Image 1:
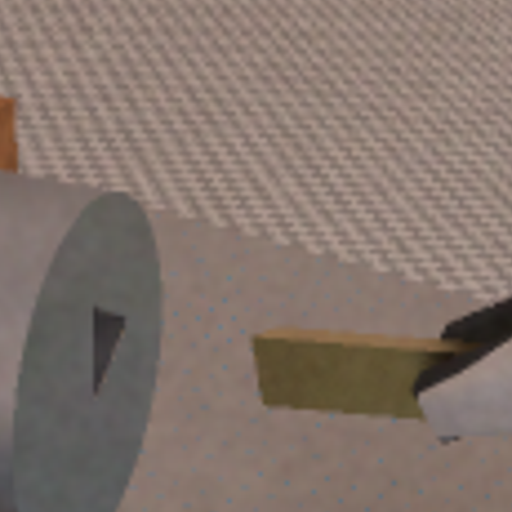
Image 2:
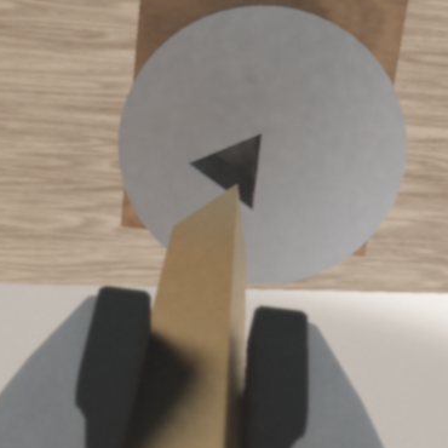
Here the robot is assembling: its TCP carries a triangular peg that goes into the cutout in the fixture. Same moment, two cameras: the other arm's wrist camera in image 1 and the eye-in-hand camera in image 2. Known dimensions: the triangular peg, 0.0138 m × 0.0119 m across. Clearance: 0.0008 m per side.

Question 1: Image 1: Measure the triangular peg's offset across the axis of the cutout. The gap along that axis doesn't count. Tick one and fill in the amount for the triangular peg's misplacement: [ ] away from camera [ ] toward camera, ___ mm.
Away from camera, 1 mm

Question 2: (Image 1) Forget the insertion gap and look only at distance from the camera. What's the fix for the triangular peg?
Move it toward the camera.

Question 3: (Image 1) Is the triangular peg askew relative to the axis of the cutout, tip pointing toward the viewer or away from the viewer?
away

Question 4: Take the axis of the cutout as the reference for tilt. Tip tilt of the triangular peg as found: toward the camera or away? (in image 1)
As found, the tip is tilted 2.6° away from the camera.

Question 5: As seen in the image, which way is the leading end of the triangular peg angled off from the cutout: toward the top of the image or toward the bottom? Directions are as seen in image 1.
bottom

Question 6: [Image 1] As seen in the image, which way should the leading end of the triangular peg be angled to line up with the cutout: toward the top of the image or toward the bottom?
top

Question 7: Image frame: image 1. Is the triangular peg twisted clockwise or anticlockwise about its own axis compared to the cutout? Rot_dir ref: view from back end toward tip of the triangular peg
anticlockwise

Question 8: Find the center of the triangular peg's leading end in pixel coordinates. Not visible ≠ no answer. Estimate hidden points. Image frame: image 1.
[262, 356]

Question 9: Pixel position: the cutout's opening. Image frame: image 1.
[106, 342]

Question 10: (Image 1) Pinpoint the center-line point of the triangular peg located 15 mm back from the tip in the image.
[353, 363]

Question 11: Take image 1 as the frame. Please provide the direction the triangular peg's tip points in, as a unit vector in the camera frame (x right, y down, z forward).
[-0.98, -0.10, 0.18]

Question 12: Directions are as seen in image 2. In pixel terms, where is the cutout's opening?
[233, 169]

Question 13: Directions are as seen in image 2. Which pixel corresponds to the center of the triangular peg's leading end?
[218, 221]

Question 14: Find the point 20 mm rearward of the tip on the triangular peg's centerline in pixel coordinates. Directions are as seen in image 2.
[211, 290]

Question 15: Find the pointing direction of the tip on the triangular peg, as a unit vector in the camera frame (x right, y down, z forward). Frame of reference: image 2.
[0.07, -0.30, 0.95]

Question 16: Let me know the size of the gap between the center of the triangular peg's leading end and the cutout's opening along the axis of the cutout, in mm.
25

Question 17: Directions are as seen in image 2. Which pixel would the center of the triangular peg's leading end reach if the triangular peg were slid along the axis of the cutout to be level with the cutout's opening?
[223, 175]

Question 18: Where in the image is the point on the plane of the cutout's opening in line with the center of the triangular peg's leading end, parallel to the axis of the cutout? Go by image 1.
[111, 327]

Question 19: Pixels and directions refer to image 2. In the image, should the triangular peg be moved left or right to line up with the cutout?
Right

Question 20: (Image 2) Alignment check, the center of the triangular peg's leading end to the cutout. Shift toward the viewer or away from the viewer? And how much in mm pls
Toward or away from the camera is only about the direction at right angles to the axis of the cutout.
2 mm toward

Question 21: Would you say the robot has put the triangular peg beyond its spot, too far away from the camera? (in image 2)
Yes
